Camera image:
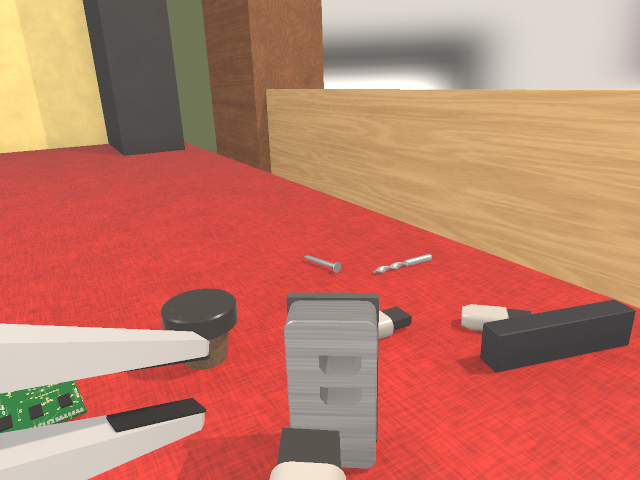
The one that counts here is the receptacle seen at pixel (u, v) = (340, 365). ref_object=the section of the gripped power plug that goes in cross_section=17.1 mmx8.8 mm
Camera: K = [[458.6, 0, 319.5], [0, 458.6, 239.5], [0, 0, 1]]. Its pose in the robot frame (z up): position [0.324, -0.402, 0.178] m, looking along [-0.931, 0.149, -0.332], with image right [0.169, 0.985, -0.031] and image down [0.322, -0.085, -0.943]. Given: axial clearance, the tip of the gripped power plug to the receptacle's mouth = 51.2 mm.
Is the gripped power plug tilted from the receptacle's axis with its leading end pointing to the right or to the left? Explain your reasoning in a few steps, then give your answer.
Leading end at (310, 441)
10 mm back along its center line: (308, 465)
If it were straight, that would be at (306, 468)
The difference has a component of 2.0 px to the right
At about 3.58 px/mm, that's 2.0 / 3.58 = 0.6 mm
Its rear end leans asin(0.6 / 10) = 3° that way, so its leading end points to the left
Answer: Left

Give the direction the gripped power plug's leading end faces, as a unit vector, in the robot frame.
[-0.98, 0.18, -0.09]

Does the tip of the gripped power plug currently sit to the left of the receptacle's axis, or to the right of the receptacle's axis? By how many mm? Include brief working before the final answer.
Leading end at (310, 441), receptacle at (340, 365)
Gap along the axis ≈ 51.2 mm
Pushed straight in, it lands at (322, 347)
Its miss has a component of 19.3 px to the left
Scale that way ≈ 2.46 px/mm
Offset = 19.3 / 2.46 = 7.8 mm
Answer: Left, 7.8 mm

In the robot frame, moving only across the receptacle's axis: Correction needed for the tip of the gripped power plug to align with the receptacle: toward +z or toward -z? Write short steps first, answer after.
Move to the right ≈ 7.8 mm, along [0.25, 0.96, -0.11]
Move further from the camera ≈ 7.8 mm, along [-0.03, -0.10, -0.99]
z: 7.8 × -0.11 + 7.8 × -0.99 = -8.6 mm
Answer: -z

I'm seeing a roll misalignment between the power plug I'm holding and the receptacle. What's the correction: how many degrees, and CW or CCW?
5° CCW

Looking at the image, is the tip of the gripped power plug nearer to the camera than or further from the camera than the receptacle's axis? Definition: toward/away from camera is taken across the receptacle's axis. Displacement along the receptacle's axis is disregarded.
Nearer

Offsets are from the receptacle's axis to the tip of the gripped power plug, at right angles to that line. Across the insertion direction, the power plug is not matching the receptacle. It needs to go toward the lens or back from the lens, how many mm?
Back from the lens, 7.8 mm.

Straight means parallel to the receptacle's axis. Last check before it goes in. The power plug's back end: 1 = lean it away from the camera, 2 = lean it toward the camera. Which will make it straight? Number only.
1

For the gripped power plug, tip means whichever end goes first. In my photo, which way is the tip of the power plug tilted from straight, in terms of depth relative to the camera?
Away from the camera

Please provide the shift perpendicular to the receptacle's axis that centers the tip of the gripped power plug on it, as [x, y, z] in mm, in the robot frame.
[1.7, 6.8, -8.6]
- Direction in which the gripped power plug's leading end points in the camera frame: [0.01, -0.25, 0.97]
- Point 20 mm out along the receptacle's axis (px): (338, 397)
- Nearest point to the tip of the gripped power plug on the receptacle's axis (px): (333, 464)
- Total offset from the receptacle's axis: 11.1 mm
